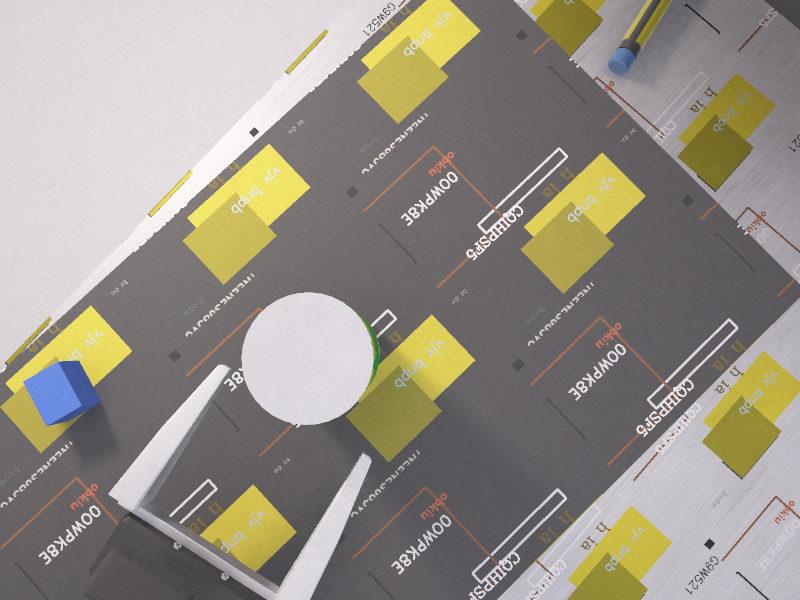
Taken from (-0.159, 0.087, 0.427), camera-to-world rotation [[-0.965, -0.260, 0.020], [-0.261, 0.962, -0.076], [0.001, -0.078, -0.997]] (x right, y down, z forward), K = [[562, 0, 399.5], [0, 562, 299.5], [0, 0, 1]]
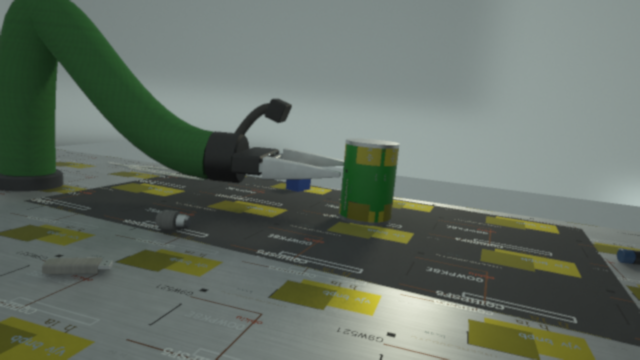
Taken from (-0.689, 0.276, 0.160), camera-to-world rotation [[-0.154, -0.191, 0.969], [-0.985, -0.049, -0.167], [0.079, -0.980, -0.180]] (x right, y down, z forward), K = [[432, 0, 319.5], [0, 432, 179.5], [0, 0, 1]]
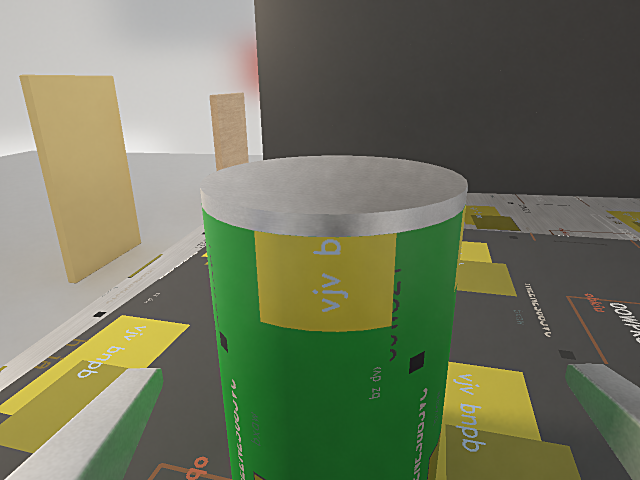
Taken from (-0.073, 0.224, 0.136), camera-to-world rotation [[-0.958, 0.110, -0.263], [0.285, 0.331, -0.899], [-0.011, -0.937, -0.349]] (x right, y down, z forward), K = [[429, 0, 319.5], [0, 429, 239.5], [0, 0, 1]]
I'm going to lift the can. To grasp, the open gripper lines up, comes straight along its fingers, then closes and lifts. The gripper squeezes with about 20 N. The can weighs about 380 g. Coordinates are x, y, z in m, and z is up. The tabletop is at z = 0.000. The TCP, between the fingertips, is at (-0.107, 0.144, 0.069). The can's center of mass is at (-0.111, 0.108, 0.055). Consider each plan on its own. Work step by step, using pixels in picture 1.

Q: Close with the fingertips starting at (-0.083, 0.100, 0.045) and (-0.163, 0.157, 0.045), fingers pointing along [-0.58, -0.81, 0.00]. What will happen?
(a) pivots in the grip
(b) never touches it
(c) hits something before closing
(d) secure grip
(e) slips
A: Open fingertips: (286, 333) and (378, 447)
Their height above the table: 0.045 m
Way in: a finger hits the can at (270, 347).
Answer: c

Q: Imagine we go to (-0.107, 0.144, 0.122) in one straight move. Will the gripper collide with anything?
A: Path of the gripper's tip: (296, 410) to (278, 422)
Height above the table: 0.069 m to 0.122 m
Nothing is in the way.
Answer: No
